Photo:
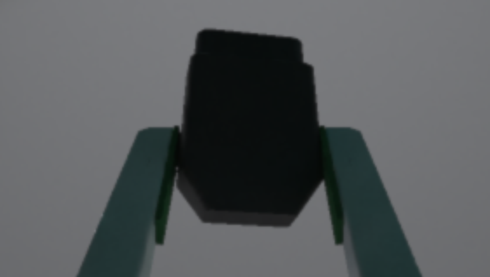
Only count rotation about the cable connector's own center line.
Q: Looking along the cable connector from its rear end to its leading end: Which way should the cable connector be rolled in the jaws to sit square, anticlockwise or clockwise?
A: Anticlockwise

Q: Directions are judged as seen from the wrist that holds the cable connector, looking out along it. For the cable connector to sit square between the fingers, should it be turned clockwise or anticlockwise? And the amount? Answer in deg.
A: Anticlockwise, 10.7°

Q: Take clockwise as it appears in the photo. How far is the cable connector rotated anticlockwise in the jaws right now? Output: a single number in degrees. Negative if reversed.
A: -10.7

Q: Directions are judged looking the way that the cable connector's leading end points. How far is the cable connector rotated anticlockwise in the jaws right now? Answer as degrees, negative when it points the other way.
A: -10.7
